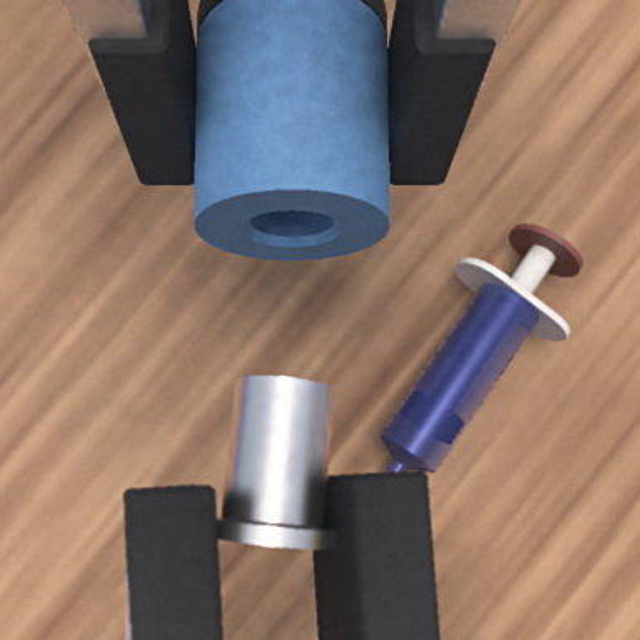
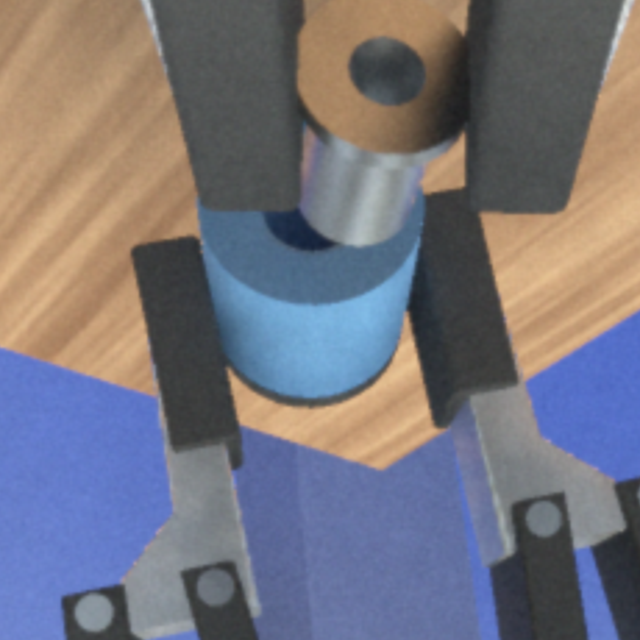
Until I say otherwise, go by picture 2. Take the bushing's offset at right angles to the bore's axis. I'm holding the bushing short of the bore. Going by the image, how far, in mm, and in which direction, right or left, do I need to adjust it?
4.7 mm, left
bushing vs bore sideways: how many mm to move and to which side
4.7 mm, left
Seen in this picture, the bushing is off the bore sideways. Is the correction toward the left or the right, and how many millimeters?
Toward the left, 4.7 mm
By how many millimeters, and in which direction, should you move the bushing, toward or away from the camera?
14.3 mm away from the camera
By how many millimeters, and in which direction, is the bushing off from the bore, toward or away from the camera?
14.3 mm toward the camera
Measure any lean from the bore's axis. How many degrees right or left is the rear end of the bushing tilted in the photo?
5.9° right.
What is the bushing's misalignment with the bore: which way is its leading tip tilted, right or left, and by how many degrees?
Left, 5.9 degrees
